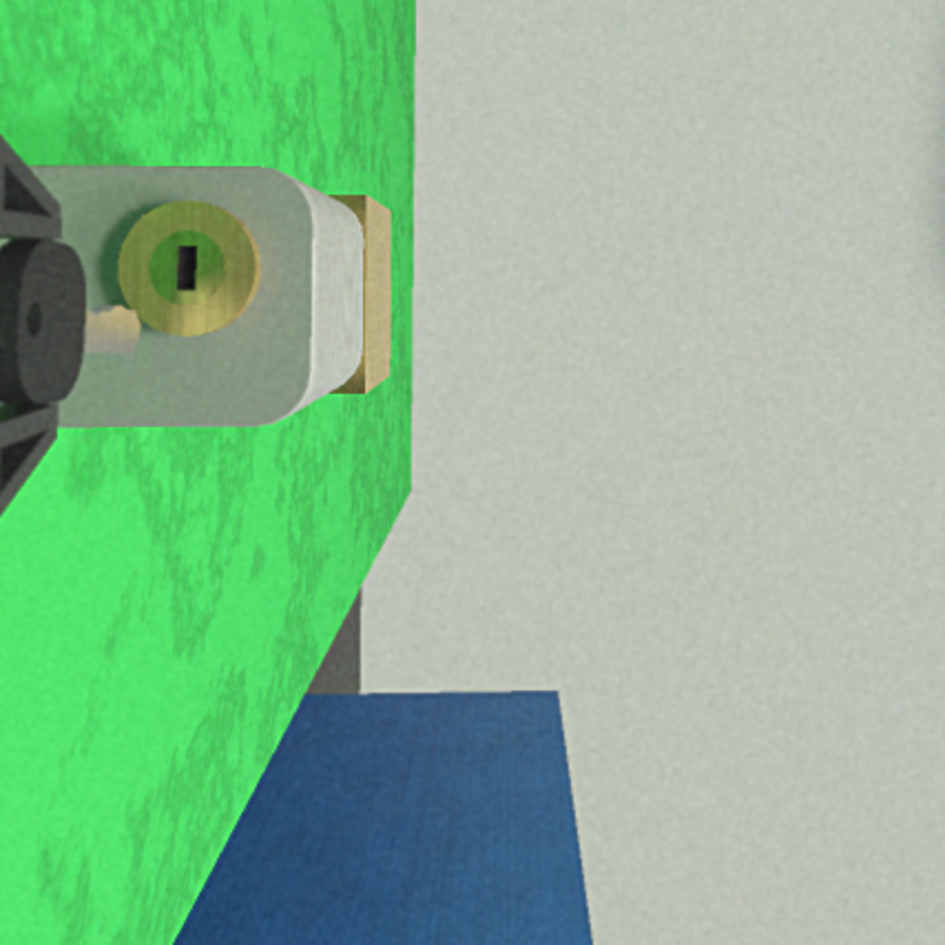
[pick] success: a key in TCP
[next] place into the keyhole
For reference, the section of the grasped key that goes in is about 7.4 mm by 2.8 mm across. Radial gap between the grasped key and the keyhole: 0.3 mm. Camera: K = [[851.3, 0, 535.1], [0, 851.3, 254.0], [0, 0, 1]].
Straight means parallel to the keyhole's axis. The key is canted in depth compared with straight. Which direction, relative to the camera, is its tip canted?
Away from the camera
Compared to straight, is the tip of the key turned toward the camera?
No
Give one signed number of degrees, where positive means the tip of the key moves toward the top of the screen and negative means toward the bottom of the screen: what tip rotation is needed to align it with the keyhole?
4
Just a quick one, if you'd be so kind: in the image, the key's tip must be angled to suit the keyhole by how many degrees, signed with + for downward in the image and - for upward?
-4°
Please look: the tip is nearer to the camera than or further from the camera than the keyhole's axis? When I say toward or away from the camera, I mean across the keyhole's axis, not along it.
Further
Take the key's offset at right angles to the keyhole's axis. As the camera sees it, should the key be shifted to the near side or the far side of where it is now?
the near side
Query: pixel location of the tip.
[131, 330]
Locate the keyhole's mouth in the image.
[187, 268]
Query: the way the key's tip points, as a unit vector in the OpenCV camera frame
[-0.14, 0.12, 0.98]
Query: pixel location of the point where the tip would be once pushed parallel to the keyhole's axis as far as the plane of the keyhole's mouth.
[154, 327]
